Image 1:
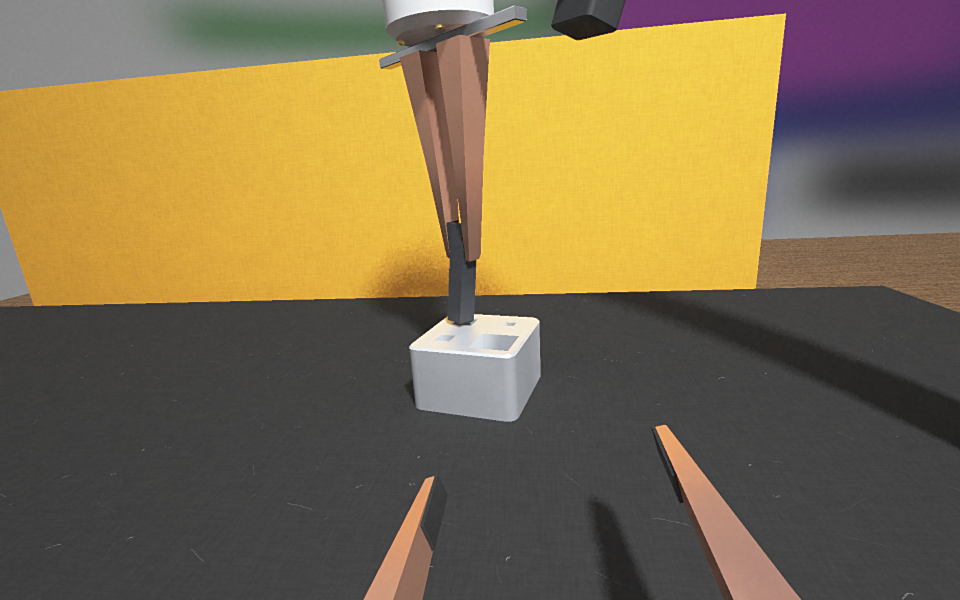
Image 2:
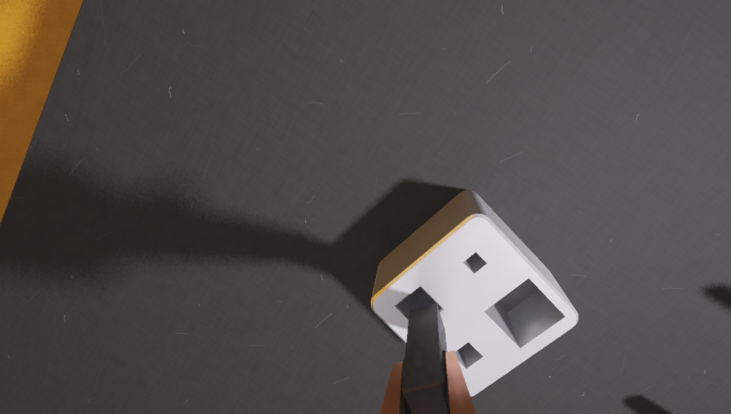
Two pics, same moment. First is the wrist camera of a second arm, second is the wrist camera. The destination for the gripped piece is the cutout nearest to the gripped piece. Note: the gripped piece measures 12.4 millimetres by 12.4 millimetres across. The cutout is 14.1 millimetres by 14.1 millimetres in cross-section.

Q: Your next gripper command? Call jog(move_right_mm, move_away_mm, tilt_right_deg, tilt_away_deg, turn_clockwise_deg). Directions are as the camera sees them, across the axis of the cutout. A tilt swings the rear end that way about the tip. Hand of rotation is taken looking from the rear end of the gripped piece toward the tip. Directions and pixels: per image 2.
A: jog(-3.5, -4.5, 1, 7, -26)
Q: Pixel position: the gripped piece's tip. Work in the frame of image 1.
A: [460, 321]
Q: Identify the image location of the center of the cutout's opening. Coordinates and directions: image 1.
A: [464, 321]
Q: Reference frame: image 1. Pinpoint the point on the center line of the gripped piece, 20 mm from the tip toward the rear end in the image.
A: [461, 291]
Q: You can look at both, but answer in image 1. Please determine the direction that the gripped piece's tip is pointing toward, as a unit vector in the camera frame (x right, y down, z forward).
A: [-0.05, 0.98, 0.20]
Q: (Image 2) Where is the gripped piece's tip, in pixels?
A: [427, 319]
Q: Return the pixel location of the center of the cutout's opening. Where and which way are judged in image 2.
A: [419, 307]
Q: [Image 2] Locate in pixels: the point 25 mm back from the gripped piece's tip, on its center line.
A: [427, 345]
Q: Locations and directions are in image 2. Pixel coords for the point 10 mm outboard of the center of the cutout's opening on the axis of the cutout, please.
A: [419, 319]
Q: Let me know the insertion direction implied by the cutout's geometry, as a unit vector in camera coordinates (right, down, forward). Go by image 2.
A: [0.11, -0.28, 0.95]
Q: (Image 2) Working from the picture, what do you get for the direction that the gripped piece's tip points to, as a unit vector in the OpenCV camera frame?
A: [0.13, -0.16, 0.98]
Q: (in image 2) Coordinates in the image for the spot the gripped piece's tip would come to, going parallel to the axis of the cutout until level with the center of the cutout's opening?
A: [427, 316]
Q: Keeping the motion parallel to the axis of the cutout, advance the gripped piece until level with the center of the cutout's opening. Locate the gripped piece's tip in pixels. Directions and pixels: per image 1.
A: [460, 324]
